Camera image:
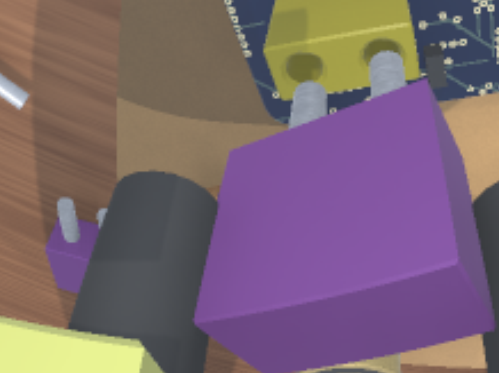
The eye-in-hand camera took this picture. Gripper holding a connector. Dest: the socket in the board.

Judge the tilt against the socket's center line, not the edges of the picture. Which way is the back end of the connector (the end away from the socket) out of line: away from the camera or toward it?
Toward it
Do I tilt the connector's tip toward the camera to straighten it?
Yes.
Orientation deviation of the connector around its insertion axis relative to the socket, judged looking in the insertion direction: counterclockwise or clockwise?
counterclockwise
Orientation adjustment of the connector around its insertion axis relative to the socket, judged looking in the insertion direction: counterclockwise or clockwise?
clockwise
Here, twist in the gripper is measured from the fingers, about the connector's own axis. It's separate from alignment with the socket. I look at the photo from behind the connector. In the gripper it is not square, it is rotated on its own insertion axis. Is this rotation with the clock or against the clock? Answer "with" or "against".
against
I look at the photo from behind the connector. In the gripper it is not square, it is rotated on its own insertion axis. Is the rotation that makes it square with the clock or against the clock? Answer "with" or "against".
with
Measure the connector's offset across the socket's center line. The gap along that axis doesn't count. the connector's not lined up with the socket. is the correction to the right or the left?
to the left
